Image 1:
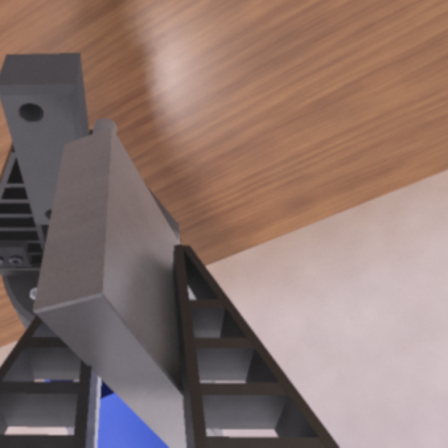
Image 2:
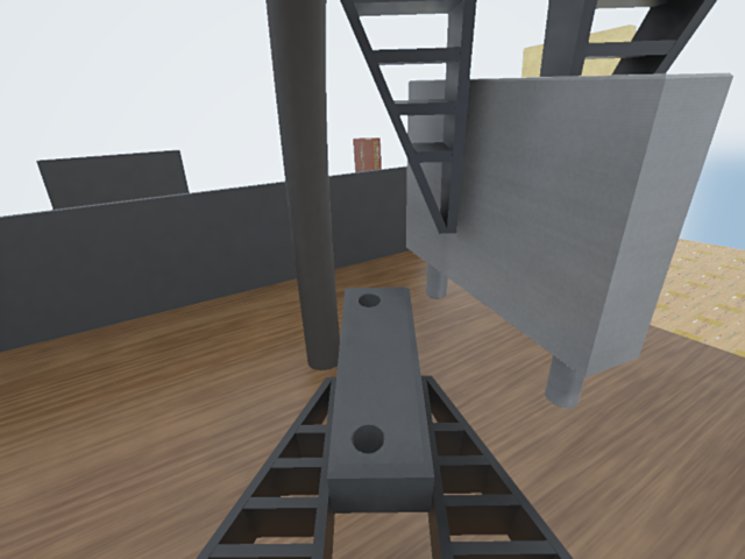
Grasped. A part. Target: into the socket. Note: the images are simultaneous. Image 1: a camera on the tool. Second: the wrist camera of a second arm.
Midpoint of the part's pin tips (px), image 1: (140, 185)

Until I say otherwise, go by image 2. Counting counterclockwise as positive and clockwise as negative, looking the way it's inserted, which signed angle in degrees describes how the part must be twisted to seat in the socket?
-23°

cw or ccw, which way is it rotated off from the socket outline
ccw
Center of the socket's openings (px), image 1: (44, 170)
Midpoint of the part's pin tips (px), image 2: (486, 336)

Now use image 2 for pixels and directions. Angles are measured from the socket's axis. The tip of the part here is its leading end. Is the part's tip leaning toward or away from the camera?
It's leaning toward the camera.

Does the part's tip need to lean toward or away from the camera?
It needs to lean away from the camera.
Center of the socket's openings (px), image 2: (369, 355)
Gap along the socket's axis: 6.3 mm

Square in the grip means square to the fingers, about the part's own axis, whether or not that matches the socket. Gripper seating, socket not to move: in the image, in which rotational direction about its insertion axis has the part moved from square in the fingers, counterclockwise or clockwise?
Counterclockwise

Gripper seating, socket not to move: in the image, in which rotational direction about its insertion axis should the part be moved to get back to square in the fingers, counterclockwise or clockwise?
Clockwise
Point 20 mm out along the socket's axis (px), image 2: (366, 294)
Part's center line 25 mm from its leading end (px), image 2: (497, 243)

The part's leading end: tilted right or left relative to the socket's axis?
Right

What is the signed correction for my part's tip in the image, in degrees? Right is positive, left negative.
-2°
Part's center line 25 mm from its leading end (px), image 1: (141, 253)
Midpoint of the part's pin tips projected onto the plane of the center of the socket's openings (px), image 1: (139, 169)
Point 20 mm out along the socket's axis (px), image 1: (35, 225)
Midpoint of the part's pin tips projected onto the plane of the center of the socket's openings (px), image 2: (482, 354)
